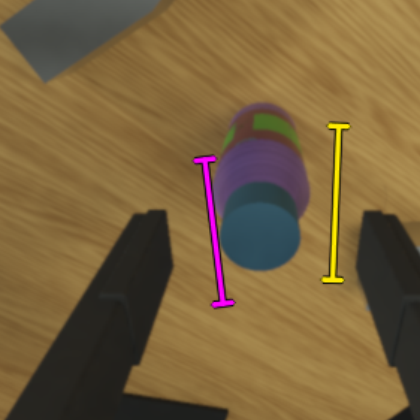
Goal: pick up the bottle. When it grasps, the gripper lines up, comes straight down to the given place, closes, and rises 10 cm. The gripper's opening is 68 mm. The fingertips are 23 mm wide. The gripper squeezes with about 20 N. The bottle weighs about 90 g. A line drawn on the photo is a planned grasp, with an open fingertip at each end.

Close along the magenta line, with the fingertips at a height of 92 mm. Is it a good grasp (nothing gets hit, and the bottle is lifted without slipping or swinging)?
No
